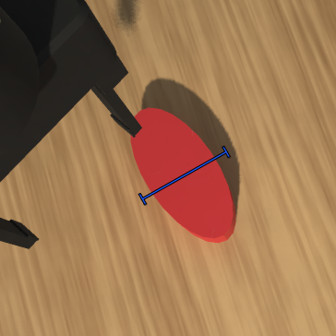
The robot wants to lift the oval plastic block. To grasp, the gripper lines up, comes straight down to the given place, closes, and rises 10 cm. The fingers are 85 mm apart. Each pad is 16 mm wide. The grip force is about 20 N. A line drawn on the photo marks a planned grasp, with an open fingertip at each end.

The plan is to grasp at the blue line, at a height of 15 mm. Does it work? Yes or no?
Yes
